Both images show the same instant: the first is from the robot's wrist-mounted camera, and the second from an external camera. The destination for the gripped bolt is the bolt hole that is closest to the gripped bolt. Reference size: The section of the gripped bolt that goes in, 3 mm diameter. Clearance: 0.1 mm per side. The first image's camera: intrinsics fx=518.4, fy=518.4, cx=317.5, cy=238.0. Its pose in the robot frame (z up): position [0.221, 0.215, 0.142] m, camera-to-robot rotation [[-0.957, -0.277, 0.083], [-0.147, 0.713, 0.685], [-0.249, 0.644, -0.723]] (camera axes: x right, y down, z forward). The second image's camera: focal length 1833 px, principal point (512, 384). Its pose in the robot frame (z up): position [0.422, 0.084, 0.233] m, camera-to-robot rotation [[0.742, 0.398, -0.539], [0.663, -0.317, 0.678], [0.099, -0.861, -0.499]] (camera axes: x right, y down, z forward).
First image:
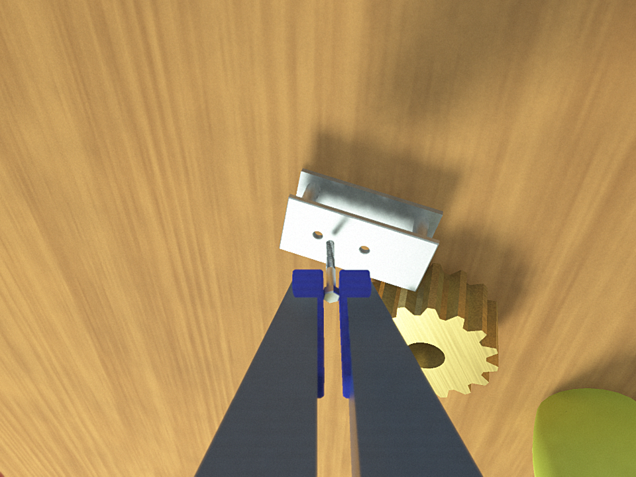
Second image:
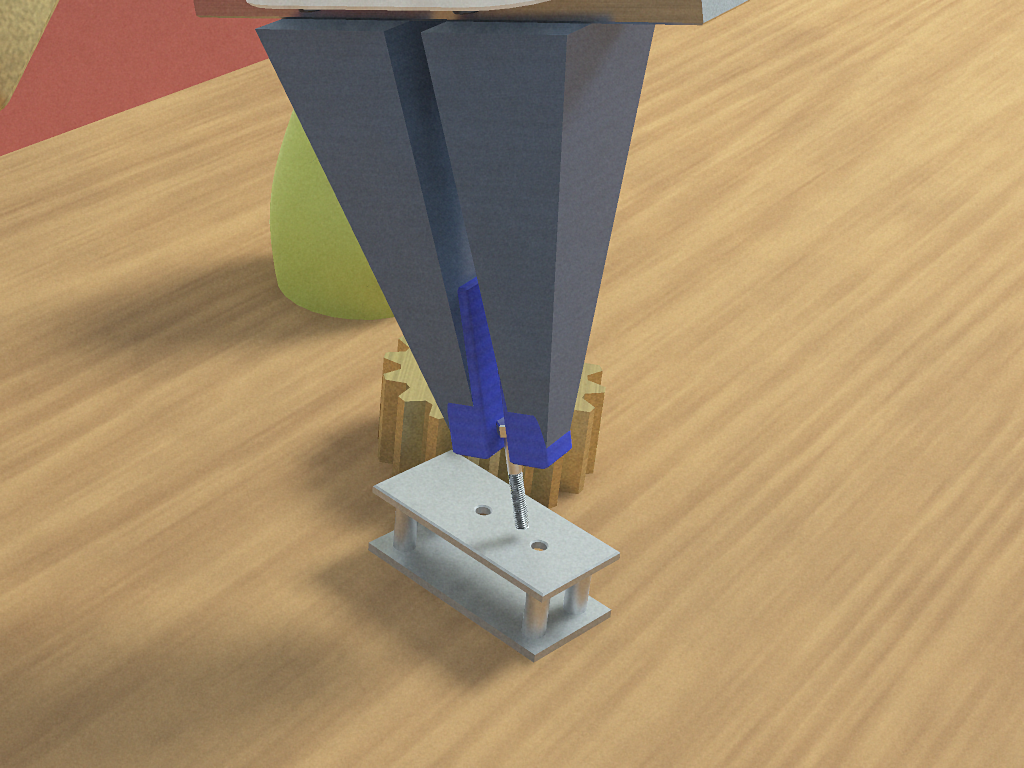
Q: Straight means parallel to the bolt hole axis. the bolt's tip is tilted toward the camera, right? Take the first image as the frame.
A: no

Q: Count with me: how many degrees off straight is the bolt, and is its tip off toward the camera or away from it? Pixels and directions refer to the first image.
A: 4 degrees, away from the camera.
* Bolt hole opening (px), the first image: (317, 235)
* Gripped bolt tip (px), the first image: (330, 242)
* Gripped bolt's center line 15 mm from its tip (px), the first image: (330, 275)
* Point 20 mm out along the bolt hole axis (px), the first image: (301, 277)
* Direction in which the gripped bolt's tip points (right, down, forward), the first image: [0.00, -0.66, 0.75]
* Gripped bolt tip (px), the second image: (522, 527)
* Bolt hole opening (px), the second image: (539, 545)
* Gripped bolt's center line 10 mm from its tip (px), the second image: (516, 483)
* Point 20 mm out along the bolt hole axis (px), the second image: (549, 463)
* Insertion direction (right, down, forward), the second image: [-0.10, 0.86, 0.50]
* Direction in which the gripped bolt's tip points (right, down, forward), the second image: [0.12, 0.92, 0.38]
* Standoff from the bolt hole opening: 2.1 mm
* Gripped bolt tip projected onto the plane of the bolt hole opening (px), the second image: (521, 535)
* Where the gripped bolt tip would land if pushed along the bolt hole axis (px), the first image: (331, 238)
